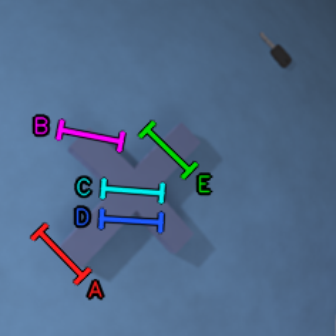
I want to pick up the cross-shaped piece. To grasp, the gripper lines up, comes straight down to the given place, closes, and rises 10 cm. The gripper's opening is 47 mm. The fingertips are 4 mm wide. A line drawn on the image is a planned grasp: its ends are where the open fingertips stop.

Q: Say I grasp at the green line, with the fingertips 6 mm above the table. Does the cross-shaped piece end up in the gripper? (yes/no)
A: yes
